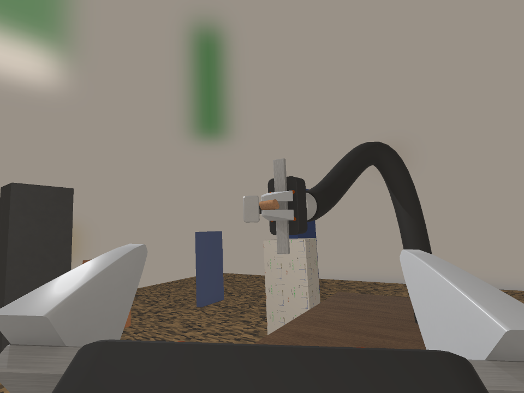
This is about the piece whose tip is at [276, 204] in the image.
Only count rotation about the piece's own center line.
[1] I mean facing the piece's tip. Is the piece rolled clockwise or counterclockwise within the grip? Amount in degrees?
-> counterclockwise, 25°
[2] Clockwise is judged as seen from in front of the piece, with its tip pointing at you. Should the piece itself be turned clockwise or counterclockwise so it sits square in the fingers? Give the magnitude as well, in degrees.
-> clockwise, 25°
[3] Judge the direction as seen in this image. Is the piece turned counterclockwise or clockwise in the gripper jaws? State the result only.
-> counterclockwise
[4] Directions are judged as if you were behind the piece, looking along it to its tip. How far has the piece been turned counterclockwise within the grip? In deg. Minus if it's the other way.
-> -25
